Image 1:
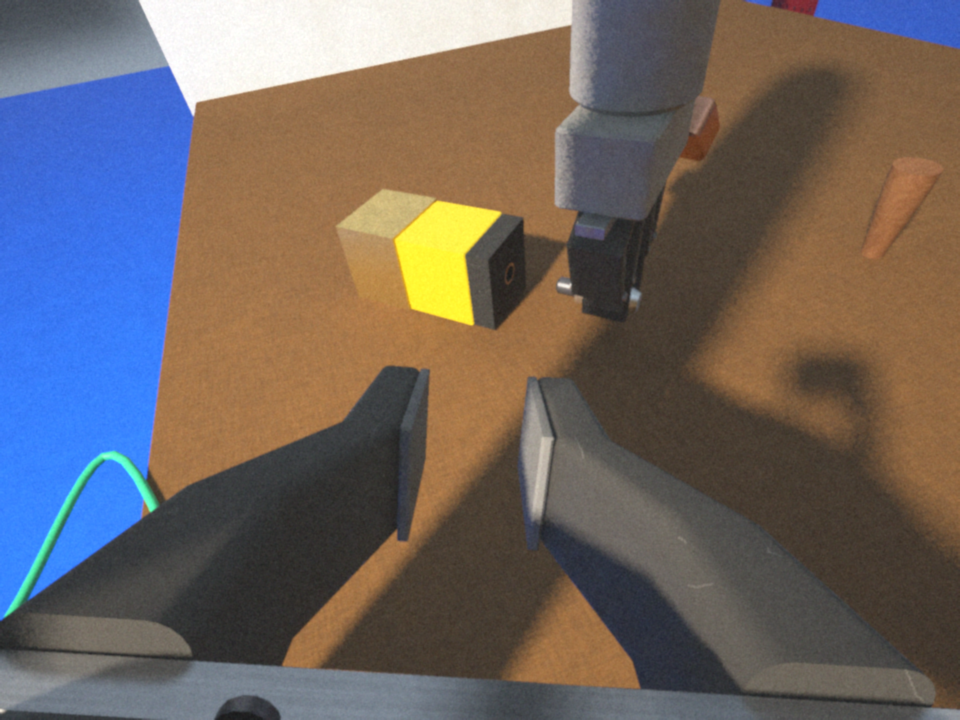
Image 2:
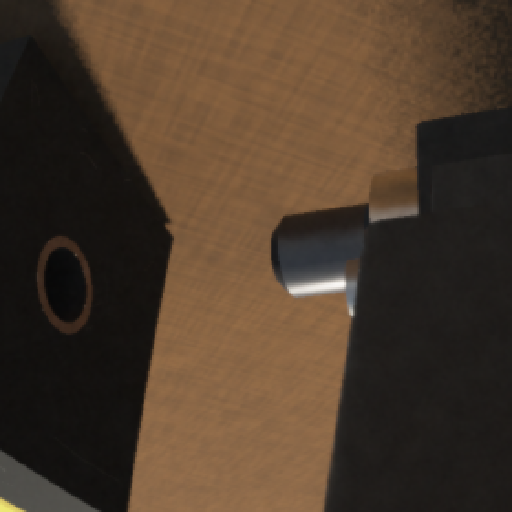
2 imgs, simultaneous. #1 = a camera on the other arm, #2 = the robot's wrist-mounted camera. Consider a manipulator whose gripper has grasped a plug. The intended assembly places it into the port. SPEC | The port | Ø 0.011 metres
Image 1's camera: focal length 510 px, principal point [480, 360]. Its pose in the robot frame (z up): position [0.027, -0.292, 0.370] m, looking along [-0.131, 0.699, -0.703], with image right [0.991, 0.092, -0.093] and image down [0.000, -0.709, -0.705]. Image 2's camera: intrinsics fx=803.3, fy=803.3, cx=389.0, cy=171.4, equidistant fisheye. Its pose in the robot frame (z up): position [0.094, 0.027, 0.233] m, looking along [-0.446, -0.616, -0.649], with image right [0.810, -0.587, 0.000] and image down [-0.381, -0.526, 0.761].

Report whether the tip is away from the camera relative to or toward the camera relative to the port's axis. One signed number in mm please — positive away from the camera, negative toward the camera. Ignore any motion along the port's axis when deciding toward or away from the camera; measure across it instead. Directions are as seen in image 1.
0.0

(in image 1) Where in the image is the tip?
[557, 284]

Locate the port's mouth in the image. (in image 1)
[509, 273]

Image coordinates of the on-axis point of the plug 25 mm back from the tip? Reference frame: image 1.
[597, 293]

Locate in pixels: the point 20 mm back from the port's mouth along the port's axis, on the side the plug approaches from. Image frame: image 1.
[538, 280]

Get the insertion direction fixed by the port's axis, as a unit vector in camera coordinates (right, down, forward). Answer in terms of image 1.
[-0.88, -0.27, 0.39]

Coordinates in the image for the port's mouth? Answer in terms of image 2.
[65, 284]

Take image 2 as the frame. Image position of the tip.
[280, 257]

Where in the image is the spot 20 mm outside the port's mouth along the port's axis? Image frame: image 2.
[188, 269]

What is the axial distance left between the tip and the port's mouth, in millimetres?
33.1 mm

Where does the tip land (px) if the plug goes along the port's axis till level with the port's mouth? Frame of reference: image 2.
[65, 284]

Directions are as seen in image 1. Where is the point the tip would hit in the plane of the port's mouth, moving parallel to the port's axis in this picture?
[509, 273]

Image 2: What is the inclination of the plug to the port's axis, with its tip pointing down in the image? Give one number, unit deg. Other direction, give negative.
0.0

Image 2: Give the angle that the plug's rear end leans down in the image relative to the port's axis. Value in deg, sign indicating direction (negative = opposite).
0.0
